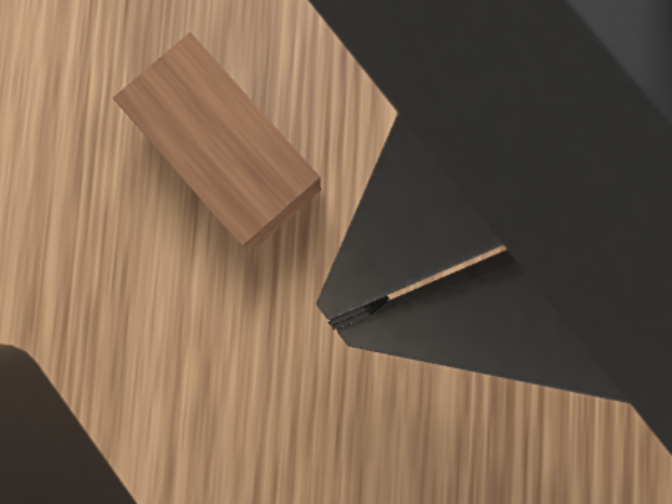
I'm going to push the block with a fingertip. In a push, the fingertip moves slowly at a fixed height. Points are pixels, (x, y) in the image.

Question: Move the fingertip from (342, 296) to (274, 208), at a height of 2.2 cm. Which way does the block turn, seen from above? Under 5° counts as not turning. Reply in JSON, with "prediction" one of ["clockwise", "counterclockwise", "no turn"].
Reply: {"prediction": "no turn"}
